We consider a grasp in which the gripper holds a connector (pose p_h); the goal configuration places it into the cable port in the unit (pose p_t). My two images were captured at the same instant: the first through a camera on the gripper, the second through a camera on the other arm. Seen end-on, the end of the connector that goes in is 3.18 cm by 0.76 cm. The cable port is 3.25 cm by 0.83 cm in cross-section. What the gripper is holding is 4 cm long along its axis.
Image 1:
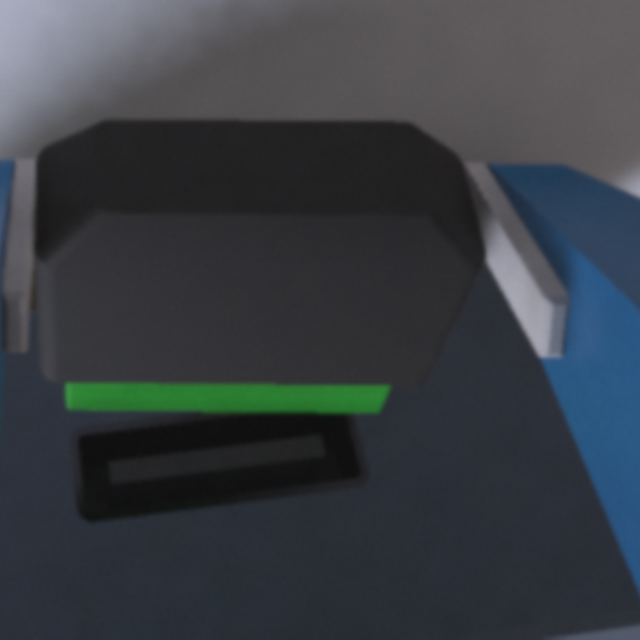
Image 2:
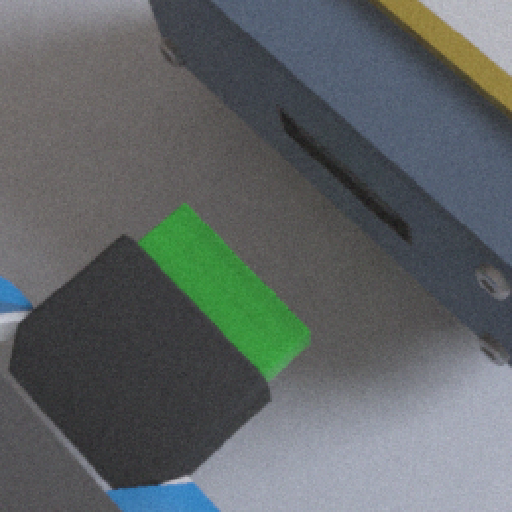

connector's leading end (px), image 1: (220, 372)
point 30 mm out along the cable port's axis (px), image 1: (242, 346)
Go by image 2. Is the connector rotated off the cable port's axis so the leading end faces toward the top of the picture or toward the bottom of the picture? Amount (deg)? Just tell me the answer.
0°
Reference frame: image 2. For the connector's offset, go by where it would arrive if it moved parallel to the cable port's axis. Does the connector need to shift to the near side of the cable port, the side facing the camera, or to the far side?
far
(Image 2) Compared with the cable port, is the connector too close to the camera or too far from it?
Too close
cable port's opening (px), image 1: (218, 456)
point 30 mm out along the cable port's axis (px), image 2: (215, 287)
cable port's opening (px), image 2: (343, 174)
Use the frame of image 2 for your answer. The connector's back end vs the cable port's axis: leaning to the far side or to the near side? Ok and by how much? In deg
0°
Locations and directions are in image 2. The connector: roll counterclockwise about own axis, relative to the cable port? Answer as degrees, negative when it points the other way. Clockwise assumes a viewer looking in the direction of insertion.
-7
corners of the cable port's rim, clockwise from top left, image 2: (278, 107), (406, 223), (408, 243), (284, 130)
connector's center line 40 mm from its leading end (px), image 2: (64, 433)
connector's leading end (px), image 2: (247, 272)
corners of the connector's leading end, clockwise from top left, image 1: (66, 333), (367, 336), (381, 413), (66, 410)
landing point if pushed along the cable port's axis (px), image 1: (203, 458)
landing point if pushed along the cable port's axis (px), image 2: (350, 181)
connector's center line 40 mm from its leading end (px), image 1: (261, 166)
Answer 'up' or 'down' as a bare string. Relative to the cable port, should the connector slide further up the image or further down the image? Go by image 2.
up
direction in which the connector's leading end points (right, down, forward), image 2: [0.71, -0.63, 0.31]
